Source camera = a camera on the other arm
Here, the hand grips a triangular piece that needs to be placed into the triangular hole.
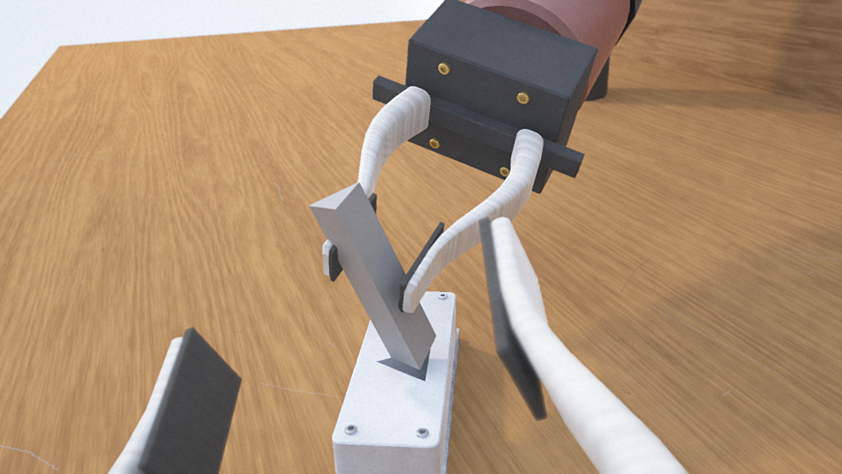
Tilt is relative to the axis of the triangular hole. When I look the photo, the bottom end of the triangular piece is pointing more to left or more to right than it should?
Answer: right

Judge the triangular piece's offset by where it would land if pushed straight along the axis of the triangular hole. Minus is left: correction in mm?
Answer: -1.9 mm

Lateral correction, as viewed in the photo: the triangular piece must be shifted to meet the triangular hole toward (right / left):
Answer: Left

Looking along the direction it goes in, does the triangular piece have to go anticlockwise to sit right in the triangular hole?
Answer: Yes

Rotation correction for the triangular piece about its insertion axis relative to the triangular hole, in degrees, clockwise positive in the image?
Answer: -15
